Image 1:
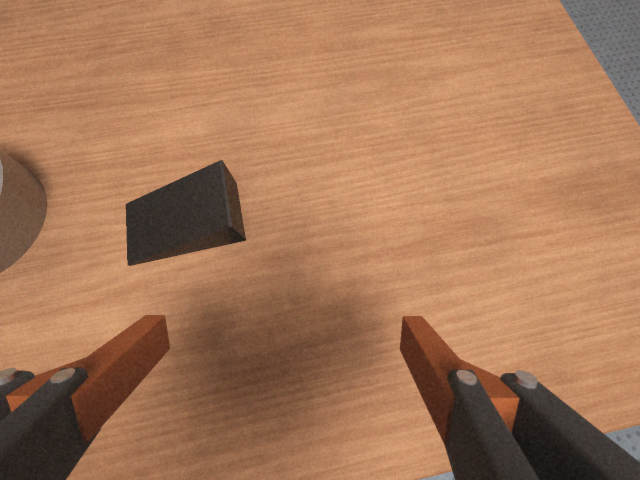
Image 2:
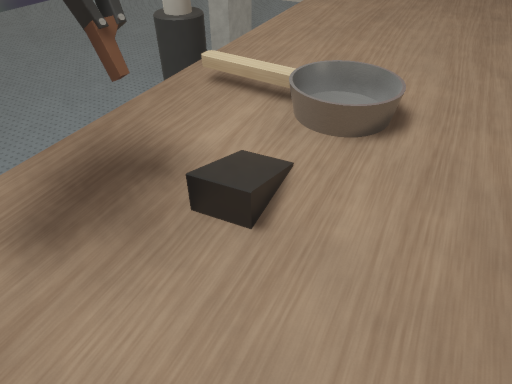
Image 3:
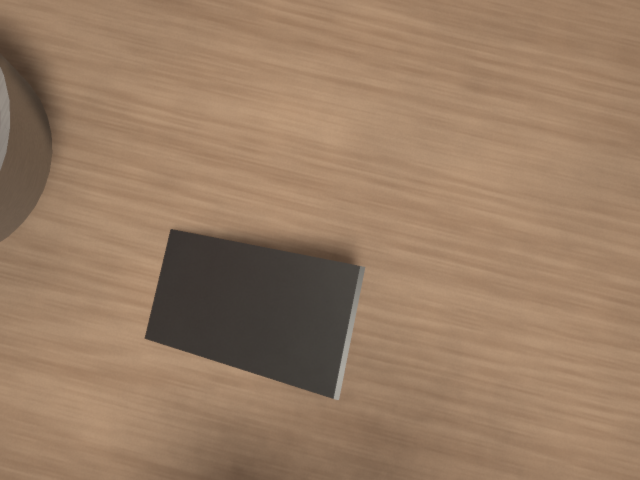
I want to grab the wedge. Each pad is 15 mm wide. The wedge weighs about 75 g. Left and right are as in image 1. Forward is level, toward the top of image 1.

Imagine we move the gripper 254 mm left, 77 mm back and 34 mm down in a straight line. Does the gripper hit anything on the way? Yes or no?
No
